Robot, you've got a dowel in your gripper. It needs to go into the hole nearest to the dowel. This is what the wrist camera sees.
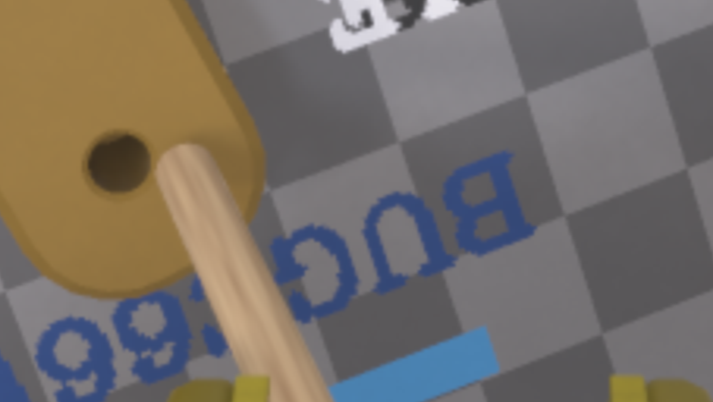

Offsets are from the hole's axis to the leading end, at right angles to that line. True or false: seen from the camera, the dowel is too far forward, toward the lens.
False
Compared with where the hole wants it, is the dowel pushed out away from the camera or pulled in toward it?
Pushed out
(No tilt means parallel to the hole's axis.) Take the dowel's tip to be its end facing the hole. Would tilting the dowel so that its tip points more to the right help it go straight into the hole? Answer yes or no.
yes
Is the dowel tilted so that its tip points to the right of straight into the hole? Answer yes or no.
no
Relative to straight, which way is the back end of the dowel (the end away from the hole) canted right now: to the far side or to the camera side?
Far side
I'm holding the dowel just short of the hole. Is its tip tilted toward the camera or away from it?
Toward the camera.
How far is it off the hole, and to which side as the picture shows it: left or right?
4.4 mm to the right
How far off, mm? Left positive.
-4.4 mm
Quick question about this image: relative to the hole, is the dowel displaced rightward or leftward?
It's displaced rightward.
